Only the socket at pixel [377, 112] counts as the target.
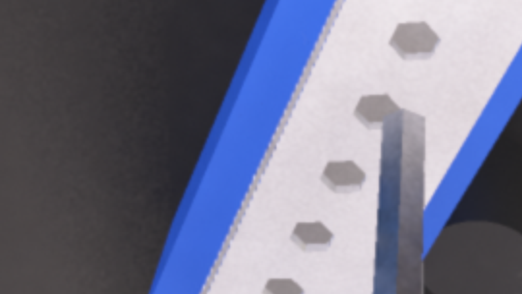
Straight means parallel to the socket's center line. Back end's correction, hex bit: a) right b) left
b
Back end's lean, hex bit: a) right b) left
a
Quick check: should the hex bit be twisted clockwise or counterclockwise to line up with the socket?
clockwise
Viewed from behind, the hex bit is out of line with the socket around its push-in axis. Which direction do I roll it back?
Clockwise
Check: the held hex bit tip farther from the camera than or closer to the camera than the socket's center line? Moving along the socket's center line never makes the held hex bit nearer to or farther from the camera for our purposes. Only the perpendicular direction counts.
Closer
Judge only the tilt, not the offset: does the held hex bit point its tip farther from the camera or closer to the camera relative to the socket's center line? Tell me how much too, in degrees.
6° closer
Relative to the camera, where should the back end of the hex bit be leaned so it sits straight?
Toward the camera
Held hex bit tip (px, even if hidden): [404, 123]
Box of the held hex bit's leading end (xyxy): [386, 109, 422, 136]
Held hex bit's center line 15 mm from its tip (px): [401, 206]
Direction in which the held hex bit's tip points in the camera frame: [0.00, -0.67, 0.74]
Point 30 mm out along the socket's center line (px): [355, 260]
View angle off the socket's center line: 39°
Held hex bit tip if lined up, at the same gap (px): [372, 148]
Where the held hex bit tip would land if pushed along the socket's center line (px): [408, 87]
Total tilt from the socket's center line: 7°
